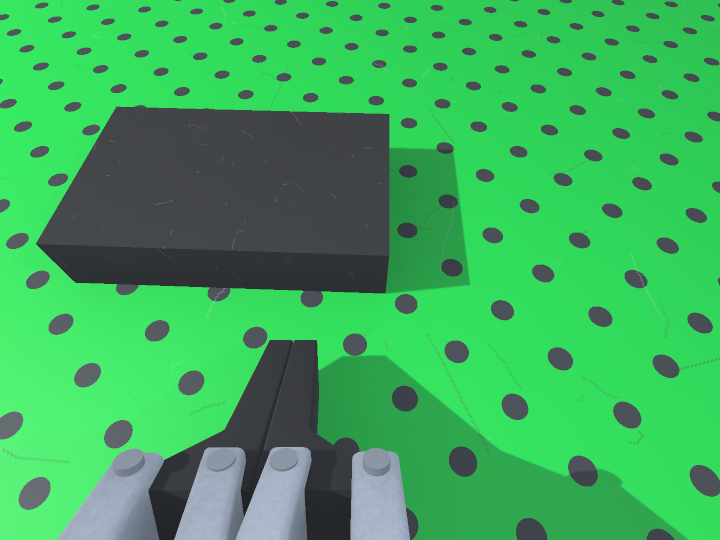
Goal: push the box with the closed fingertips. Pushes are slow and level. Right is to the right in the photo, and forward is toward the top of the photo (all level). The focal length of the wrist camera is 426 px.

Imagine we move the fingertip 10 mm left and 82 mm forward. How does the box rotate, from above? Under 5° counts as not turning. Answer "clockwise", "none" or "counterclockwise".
counterclockwise

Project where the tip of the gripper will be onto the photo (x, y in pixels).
(286, 160)

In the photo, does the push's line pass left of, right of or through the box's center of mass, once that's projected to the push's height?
Right of it
